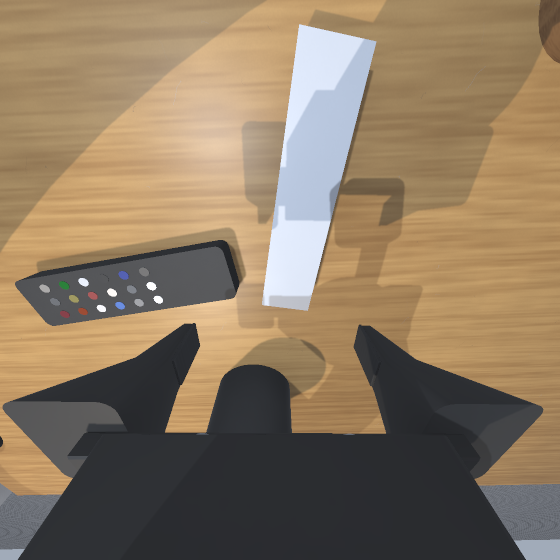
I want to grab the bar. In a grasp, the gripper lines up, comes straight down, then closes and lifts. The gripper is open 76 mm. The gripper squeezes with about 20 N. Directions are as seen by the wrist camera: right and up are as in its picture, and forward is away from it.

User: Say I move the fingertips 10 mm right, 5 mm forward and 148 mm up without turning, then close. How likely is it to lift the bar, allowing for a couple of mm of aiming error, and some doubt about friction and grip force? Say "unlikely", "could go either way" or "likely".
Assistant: likely
